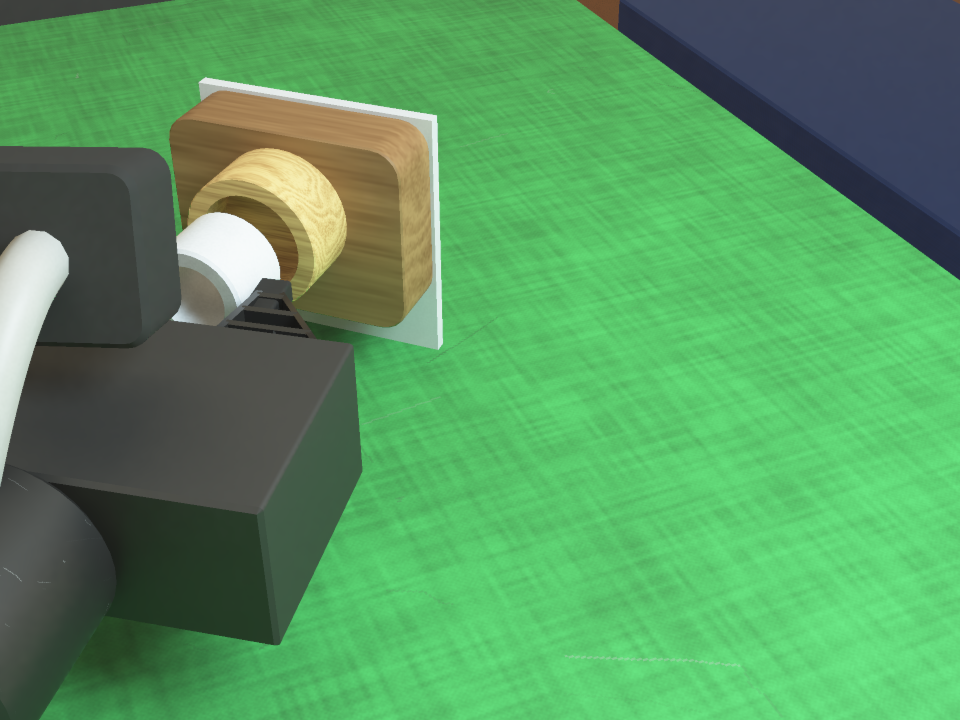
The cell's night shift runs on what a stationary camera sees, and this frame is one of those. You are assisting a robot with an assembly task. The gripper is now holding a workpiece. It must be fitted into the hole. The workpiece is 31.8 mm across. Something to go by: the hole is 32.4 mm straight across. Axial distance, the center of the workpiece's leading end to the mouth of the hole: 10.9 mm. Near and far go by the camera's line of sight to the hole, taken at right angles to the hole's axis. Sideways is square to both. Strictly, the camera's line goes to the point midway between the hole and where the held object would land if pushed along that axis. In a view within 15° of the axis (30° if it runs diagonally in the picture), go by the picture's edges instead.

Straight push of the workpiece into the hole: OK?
Yes. It's lined up and straight, so push it straight in.
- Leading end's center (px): (232, 261)
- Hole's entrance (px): (250, 244)
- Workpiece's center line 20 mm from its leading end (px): (196, 294)
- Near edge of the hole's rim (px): (279, 216)
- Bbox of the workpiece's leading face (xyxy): [184, 212, 280, 307]
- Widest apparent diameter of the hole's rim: 109 px
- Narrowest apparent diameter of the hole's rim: 79 px
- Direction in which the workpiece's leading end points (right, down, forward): [0.36, -0.53, 0.76]
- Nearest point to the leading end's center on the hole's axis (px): (232, 261)
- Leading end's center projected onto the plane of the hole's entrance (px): (250, 243)
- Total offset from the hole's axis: 0.3 mm
